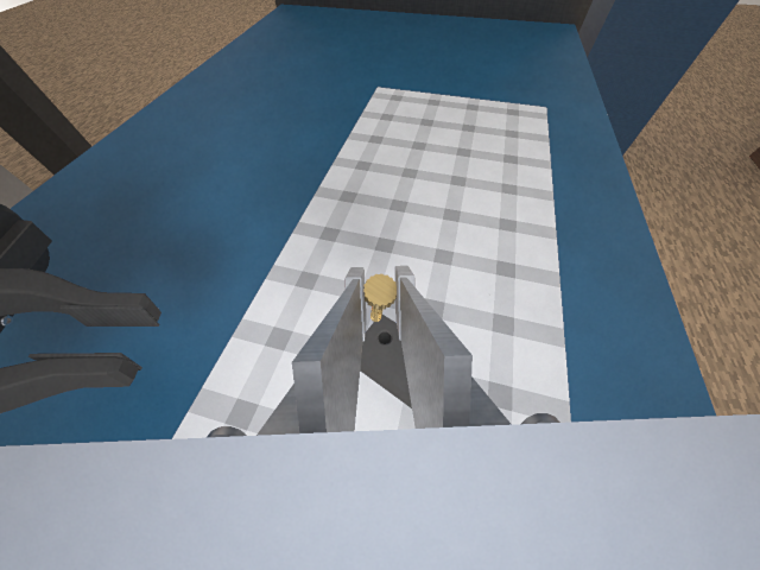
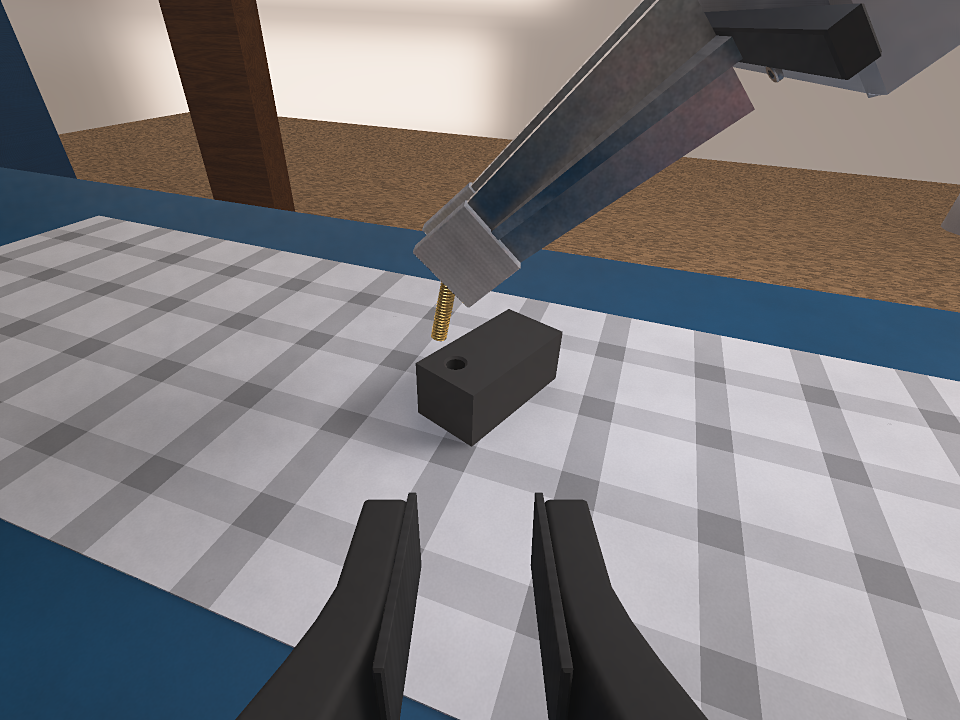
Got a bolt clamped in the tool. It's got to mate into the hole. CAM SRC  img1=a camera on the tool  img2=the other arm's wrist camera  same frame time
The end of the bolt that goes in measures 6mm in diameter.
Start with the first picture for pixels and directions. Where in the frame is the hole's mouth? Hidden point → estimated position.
(384,337)

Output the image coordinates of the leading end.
(375,316)

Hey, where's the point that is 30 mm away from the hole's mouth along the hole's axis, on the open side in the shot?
(384,313)

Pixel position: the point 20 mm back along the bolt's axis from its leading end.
(377,304)

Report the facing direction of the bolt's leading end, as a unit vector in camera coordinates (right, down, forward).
[-0.08, 0.39, 0.92]

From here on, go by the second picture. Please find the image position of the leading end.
(438,337)

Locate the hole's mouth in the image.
(455,362)

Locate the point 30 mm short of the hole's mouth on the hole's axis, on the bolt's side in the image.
(456,294)

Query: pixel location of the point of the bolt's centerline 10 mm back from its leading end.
(443,313)

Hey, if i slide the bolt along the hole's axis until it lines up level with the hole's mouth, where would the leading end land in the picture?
(439,368)

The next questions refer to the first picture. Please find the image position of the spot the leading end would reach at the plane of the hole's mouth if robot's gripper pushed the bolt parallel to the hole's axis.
(376,327)

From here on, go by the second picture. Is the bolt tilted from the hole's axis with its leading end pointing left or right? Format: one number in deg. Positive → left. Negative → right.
10

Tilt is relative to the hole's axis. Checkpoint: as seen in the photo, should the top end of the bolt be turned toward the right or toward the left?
left

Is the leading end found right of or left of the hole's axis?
Left

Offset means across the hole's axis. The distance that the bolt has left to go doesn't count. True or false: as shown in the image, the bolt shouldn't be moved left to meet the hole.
True

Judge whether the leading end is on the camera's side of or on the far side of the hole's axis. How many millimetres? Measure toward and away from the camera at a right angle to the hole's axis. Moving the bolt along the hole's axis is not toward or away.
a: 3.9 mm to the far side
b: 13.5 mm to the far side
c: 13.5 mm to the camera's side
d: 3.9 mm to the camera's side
d

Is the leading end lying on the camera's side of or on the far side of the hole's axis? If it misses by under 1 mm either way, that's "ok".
Camera's side

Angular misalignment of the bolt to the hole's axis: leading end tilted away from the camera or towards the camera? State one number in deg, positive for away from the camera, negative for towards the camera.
-3

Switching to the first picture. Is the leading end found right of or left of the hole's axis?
Left

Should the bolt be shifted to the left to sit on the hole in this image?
No
